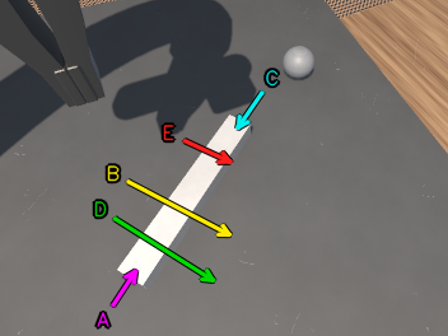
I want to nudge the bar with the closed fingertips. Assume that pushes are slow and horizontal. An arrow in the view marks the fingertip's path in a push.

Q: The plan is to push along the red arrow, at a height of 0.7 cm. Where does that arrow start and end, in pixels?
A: From (184, 140) to (229, 161)

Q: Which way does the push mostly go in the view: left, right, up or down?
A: right

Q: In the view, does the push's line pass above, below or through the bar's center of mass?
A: Above it

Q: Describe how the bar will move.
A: It slides, and turns clockwise by about 25° (seen from above).
